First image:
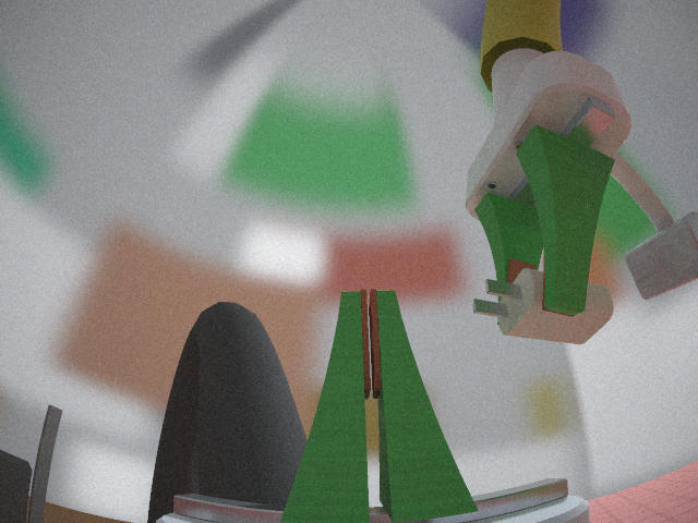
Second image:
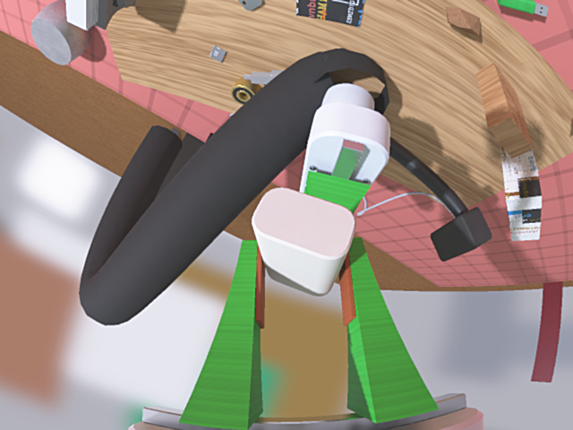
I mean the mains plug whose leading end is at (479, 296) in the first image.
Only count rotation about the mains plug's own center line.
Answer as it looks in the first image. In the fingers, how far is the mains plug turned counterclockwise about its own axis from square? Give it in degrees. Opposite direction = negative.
23.7

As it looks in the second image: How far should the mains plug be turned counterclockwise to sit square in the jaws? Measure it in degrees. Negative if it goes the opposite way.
23.7

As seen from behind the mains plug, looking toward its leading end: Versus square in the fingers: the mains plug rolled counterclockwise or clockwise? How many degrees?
Clockwise, 23.7°

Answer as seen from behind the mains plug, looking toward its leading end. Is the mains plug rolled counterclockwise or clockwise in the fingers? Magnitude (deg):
Clockwise, 23.7°

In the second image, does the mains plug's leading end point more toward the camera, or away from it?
Away

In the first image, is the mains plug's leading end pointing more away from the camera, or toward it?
Toward
